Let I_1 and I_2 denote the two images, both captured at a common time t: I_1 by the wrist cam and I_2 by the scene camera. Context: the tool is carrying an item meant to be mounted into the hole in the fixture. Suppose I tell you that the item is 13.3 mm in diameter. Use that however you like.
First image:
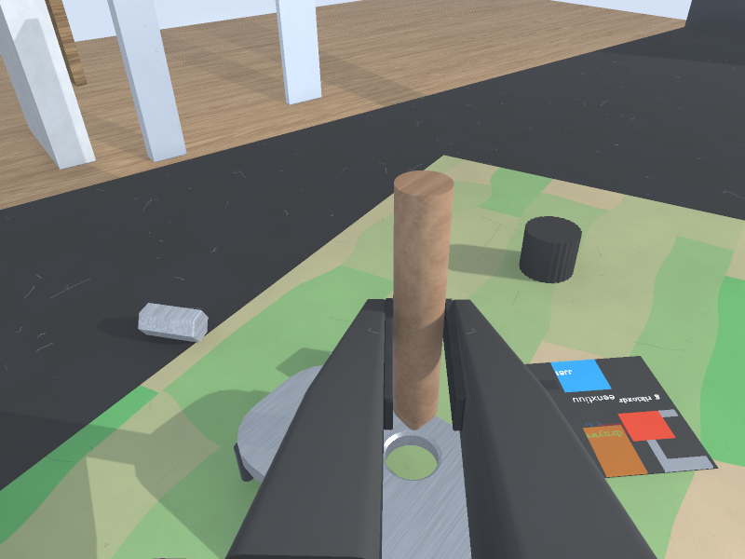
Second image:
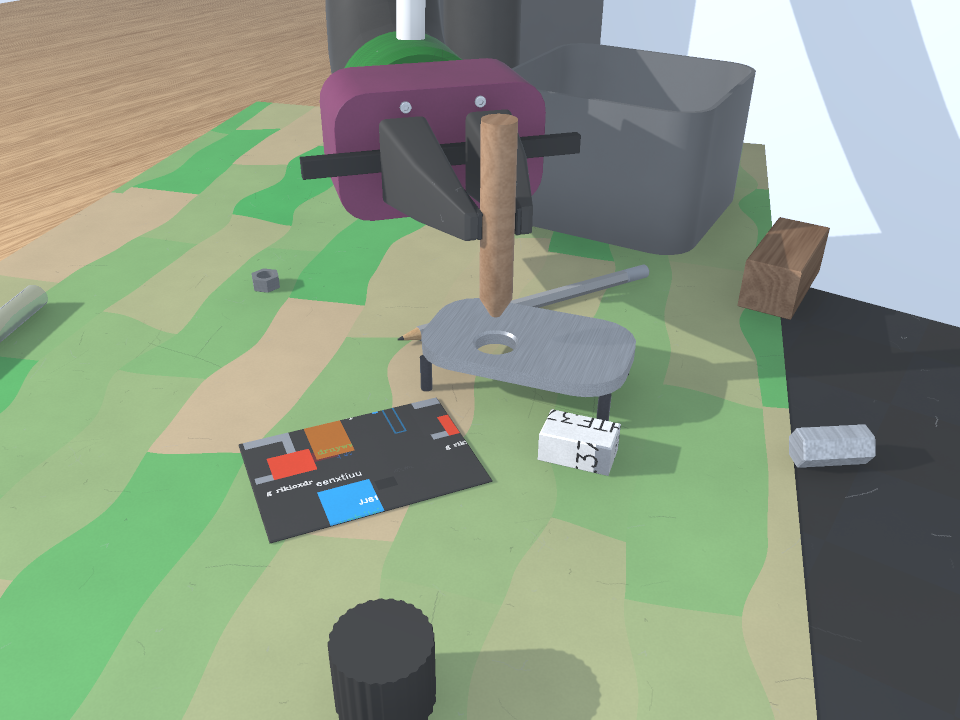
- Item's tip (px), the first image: (414, 424)
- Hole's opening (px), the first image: (411, 454)
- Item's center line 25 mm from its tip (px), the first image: (416, 364)
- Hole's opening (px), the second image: (495, 342)
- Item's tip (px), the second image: (495, 314)
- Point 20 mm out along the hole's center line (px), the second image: (496, 299)
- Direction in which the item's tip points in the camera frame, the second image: [-0.01, 0.84, 0.54]
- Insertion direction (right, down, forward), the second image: [-0.01, 0.84, 0.54]
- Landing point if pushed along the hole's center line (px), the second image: (495, 343)
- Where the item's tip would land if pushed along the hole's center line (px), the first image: (413, 452)
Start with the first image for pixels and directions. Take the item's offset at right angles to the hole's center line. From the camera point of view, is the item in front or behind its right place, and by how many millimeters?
Behind, 0.6 mm
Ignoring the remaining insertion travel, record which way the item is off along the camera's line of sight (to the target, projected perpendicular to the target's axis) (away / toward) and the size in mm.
Away, 0.6 mm
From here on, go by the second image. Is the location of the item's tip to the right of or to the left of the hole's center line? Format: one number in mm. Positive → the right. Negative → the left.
-0.3
